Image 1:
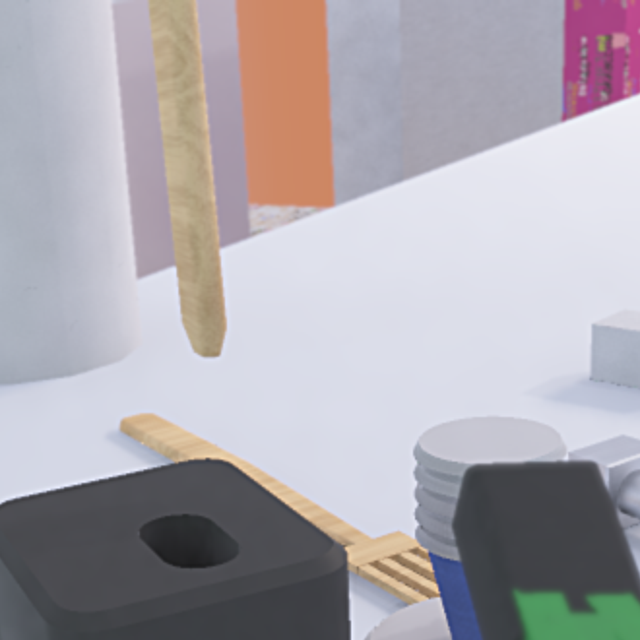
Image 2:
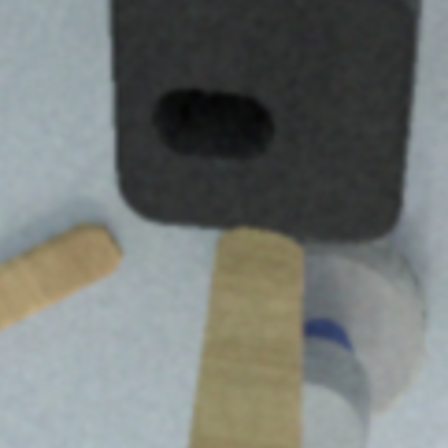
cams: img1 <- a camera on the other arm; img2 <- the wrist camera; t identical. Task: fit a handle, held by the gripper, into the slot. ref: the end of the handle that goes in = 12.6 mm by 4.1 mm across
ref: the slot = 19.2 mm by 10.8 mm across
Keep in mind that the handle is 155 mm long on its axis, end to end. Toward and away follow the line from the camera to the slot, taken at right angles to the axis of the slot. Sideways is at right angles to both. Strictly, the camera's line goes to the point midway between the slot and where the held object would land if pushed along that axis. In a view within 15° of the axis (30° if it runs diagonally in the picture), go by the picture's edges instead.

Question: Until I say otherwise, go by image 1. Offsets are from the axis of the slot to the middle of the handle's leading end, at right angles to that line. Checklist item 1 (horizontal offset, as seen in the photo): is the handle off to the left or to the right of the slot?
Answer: Right
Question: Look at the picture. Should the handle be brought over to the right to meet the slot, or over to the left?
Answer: left
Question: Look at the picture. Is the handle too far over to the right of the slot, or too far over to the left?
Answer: right
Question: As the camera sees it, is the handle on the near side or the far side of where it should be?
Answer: the far side
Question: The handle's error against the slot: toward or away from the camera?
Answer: Away
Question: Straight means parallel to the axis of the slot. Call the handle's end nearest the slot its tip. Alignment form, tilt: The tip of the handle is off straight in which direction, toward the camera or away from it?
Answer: The tip is off straight by 6° toward the camera.
